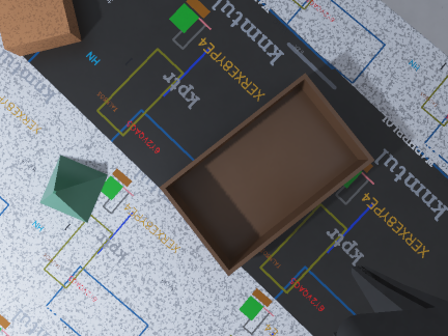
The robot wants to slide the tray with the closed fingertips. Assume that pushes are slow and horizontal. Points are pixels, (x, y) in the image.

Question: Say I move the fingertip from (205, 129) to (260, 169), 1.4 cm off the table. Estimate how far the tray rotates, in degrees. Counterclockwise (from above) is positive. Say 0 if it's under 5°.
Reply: 0
